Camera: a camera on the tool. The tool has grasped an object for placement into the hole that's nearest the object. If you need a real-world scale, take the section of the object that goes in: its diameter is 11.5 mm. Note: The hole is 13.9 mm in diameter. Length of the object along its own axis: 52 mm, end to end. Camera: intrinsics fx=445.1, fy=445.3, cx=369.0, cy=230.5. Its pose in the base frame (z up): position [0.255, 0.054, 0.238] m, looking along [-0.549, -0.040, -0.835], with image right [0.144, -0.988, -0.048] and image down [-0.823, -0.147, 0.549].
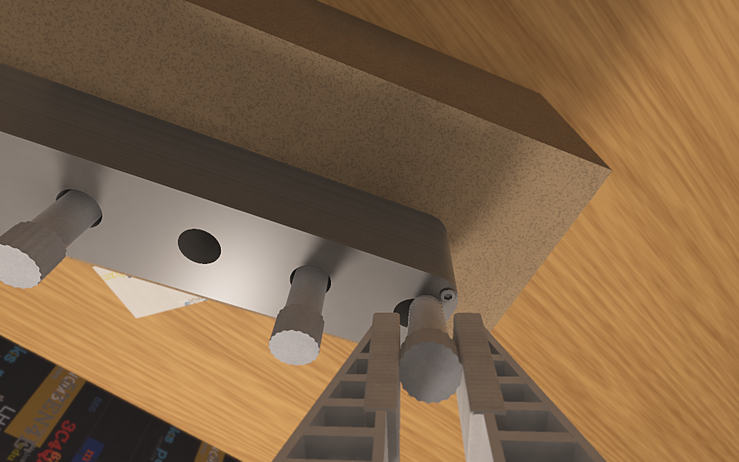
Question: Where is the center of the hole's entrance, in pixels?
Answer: (413, 313)
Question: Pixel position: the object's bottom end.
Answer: (426, 310)
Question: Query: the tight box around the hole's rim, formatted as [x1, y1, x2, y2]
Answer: [393, 298, 433, 328]
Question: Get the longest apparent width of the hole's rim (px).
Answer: 40 px
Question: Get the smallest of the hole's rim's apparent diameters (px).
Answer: 29 px
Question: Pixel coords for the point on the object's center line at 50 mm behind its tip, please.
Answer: (429, 369)
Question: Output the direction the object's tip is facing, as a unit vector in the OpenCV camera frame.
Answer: [0.11, -0.09, 0.99]
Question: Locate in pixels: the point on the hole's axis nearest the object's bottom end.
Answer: (413, 319)
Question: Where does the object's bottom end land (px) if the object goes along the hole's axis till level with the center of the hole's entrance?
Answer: (425, 305)
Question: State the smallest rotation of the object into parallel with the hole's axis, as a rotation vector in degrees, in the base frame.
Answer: [8, -27, 0]
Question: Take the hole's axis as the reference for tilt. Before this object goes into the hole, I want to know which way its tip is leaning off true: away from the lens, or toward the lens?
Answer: Away from the lens
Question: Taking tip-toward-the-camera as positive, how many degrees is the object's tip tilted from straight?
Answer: -28.4 degrees
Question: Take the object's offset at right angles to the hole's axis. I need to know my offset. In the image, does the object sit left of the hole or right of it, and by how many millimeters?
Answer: Right of it, 4.5 mm
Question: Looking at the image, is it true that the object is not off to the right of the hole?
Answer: No
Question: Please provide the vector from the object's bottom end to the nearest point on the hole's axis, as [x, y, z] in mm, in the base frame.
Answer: [-4.5, 3.5, 0.0]
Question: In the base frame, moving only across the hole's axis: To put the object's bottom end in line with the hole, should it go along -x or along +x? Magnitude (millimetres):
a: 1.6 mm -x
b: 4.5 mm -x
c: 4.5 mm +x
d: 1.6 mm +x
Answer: b
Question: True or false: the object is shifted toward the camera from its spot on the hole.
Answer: True
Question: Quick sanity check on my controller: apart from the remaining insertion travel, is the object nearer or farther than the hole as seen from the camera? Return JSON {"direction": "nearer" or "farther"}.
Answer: {"direction": "nearer"}
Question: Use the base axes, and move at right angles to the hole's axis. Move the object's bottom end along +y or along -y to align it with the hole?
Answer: +y
